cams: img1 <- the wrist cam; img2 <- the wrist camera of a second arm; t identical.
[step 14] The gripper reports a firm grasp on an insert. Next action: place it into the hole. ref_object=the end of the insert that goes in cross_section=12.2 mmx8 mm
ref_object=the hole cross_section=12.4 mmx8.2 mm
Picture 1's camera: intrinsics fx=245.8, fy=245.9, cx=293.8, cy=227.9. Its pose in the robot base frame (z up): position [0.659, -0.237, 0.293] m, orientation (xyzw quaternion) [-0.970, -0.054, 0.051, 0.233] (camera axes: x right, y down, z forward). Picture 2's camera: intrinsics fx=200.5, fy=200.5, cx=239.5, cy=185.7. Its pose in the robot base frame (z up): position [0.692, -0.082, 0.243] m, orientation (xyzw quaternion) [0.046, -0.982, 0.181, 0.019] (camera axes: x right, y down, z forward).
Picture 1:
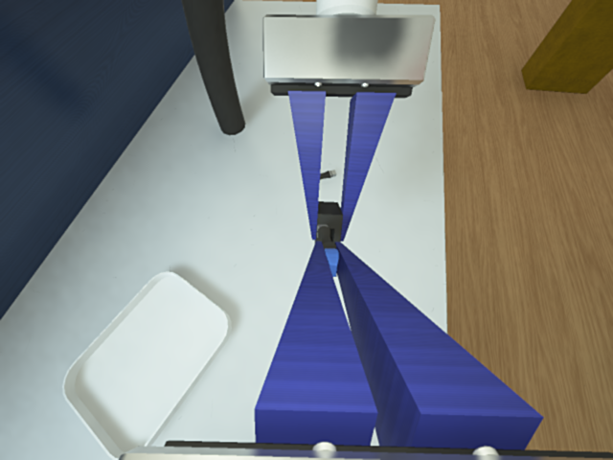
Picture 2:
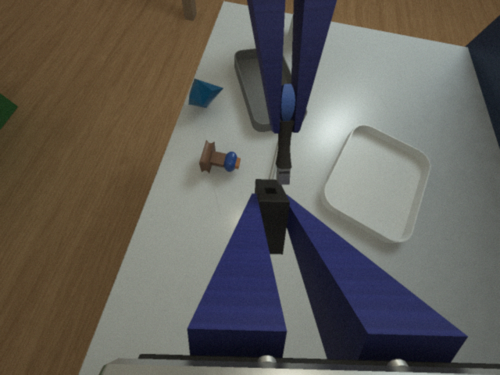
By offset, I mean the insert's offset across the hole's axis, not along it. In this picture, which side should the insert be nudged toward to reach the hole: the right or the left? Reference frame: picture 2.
It should be nudged toward the left.
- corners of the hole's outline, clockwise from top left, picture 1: [324, 228], [334, 229], [333, 241], [324, 241]
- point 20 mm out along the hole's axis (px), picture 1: [330, 244]
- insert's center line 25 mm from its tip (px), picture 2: [283, 149]
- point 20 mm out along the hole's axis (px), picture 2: [272, 166]
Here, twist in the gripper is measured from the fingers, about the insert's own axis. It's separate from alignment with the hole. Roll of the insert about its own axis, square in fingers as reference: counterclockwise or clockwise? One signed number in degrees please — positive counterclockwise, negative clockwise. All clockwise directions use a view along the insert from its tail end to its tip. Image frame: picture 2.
0
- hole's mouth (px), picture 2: [270, 190]
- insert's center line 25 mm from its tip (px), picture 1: [325, 243]
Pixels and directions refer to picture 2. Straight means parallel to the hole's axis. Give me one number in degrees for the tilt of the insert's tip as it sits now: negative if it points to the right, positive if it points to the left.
-4°
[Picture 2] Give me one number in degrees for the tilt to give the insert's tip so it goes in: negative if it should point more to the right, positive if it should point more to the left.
+4°
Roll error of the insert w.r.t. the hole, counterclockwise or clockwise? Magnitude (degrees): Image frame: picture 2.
0°
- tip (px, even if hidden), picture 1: [321, 231]
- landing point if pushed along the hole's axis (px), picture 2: [281, 194]
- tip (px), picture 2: [282, 182]
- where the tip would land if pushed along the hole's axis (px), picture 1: [321, 227]
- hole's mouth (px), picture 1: [329, 235]
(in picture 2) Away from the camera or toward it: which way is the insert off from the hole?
toward
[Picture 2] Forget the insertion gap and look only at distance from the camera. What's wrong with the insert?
Too close to the camera.
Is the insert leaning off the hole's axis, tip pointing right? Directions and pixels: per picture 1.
no
